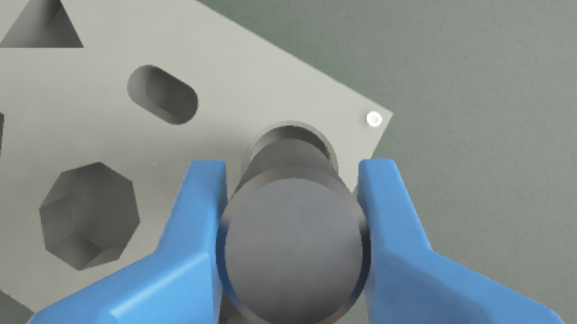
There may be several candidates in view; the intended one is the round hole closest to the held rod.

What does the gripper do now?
Shift the held rod 1.8 mm up in the image. Then push it straight in.

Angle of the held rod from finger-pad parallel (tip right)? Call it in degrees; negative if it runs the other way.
-1

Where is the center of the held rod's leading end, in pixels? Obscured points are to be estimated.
(289, 185)

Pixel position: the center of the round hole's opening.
(289, 170)

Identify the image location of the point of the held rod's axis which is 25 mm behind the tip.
(290, 200)

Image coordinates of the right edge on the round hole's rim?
(333, 170)

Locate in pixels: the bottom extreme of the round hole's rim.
(289, 217)

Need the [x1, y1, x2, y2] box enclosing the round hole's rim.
[246, 126, 333, 217]

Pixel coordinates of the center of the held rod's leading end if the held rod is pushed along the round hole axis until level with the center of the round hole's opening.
(289, 176)

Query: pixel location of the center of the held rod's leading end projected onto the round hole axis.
(289, 179)
